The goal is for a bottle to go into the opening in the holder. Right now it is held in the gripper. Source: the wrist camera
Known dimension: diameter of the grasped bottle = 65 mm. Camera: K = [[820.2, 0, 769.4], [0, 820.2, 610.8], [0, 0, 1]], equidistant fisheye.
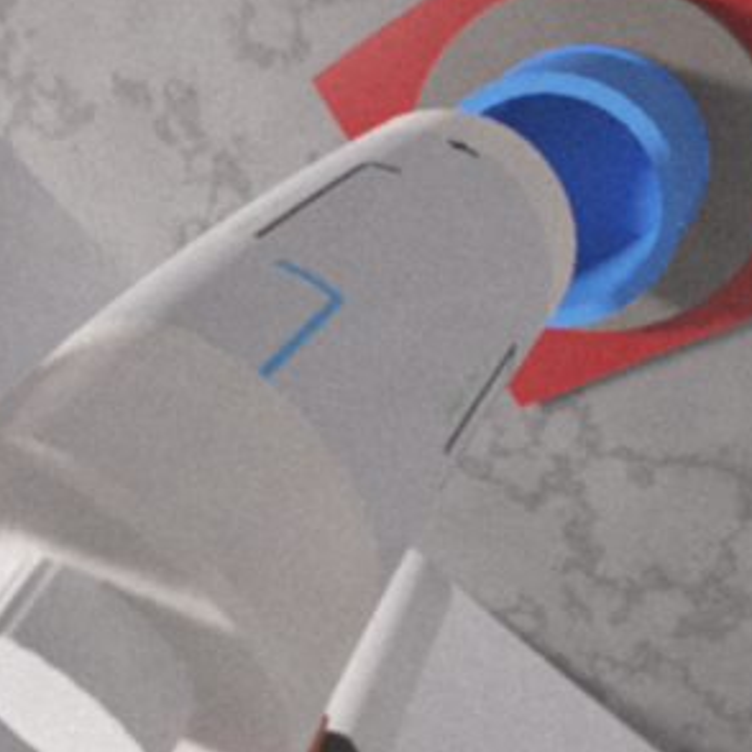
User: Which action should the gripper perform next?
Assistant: Swing the bottle's tail end 2° to the right, pivoting on its leading end. Move the bottle 11.6 mm to the right and 7.0 mm toward the bottom of the picture. Then guide it straight in.
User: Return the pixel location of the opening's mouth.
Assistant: (544, 205)
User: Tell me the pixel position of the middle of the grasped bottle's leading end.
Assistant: (449, 235)
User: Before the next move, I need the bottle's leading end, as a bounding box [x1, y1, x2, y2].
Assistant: [341, 116, 568, 344]
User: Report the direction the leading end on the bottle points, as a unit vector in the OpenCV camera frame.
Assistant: [0.08, -0.72, 0.69]
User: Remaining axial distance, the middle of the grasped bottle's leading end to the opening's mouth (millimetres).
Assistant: 42.0 mm
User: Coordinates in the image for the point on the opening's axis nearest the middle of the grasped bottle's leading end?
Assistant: (498, 257)
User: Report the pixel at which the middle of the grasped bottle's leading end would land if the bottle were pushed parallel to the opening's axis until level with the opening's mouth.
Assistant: (503, 186)
